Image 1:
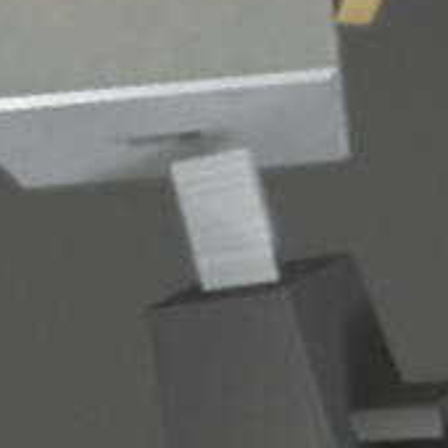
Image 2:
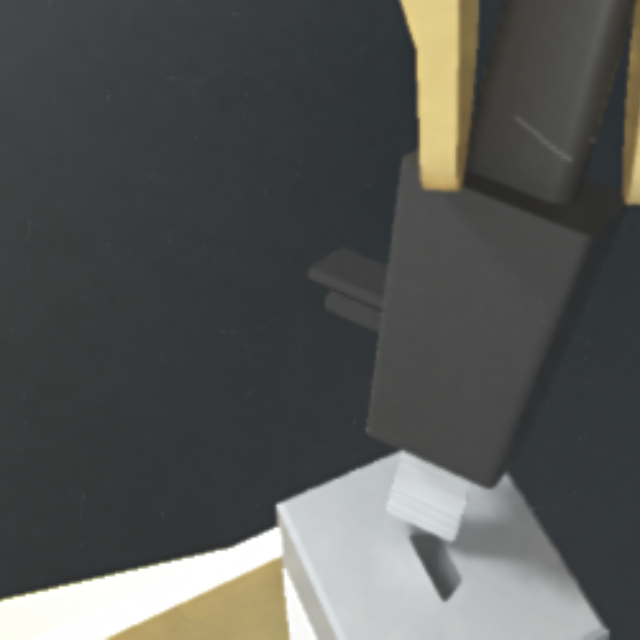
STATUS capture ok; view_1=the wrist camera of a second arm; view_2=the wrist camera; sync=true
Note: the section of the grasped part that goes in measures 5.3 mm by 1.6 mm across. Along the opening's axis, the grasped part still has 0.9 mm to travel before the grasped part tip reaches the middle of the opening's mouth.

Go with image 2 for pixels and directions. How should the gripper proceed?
Tilt the grasped part's tail end 13° left and 19° closer to the camera, pivoting on its tip. Turn it 37° clockwise, as seen from its tail end. Move the grasped part 1 mm right and 3 mm closer to the camera. Then slide it straight in.
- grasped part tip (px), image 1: (213, 153)
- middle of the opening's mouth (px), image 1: (161, 139)
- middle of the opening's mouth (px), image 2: (437, 562)
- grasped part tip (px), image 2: (424, 521)
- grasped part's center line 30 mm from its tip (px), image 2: (534, 128)
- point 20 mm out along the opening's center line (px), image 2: (438, 366)
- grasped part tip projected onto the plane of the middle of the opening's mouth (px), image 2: (424, 529)
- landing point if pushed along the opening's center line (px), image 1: (213, 136)
